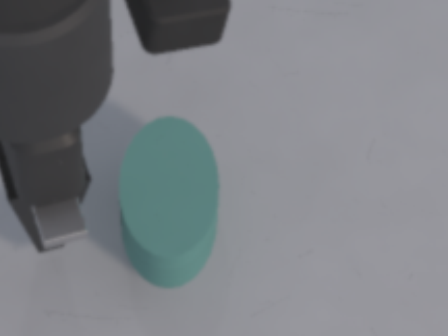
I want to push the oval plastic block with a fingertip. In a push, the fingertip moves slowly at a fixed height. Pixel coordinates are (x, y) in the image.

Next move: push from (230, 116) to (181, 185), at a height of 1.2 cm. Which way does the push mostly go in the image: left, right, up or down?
down

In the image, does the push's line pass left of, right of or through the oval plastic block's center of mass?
Through it

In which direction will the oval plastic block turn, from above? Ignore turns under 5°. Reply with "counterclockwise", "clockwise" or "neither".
neither
